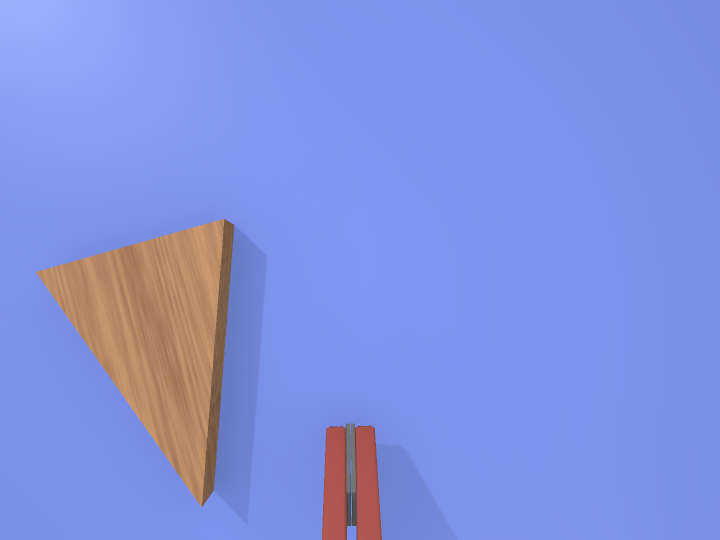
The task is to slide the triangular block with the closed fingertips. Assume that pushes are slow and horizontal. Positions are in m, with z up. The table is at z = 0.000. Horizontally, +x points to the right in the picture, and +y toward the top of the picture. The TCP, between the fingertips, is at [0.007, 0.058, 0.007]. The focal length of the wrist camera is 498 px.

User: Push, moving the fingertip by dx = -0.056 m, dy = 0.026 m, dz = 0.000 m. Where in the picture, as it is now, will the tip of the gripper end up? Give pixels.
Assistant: [157, 351]

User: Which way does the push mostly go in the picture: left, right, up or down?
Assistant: left

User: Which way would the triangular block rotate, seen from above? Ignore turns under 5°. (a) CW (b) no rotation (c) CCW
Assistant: a
